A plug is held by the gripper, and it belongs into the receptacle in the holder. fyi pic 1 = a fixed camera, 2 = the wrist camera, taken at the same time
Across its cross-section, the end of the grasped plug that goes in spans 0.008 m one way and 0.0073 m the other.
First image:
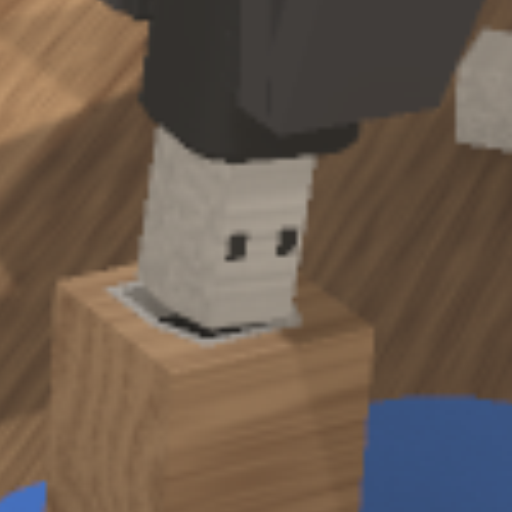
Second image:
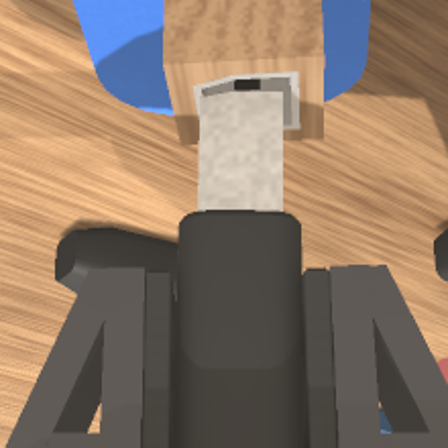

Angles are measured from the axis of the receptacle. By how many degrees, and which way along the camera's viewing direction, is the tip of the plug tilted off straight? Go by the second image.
4.4° toward the camera
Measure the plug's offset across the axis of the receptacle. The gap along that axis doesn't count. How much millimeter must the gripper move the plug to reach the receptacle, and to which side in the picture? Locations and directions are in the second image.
1 mm to the right
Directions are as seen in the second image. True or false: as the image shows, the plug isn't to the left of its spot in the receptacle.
False
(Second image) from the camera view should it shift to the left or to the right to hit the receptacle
to the right
